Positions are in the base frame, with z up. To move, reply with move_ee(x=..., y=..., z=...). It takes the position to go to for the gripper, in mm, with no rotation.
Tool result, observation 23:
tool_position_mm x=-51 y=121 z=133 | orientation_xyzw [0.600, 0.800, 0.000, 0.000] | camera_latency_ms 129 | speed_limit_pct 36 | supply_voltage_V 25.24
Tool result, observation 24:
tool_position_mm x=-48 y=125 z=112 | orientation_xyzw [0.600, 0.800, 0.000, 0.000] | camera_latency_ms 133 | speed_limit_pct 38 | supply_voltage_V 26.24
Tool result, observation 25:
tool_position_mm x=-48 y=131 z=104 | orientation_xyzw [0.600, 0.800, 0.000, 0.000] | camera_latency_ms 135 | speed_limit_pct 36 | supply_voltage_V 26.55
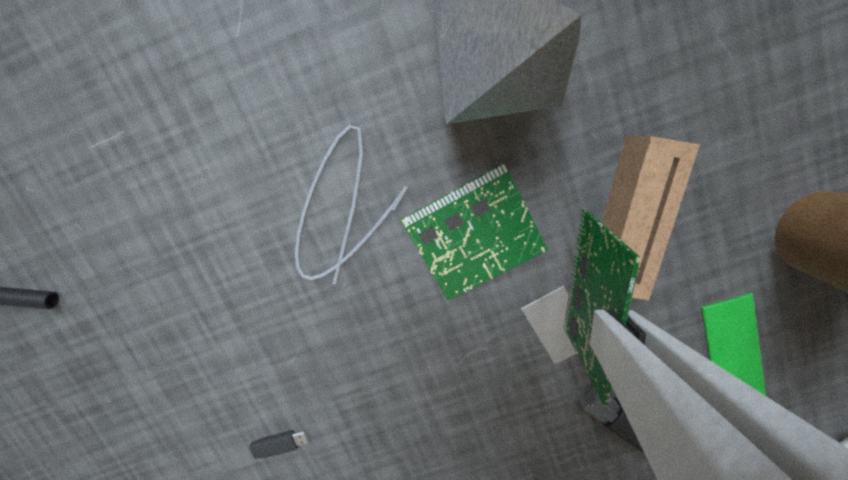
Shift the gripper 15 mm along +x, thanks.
move_ee(x=-33, y=131, z=104)
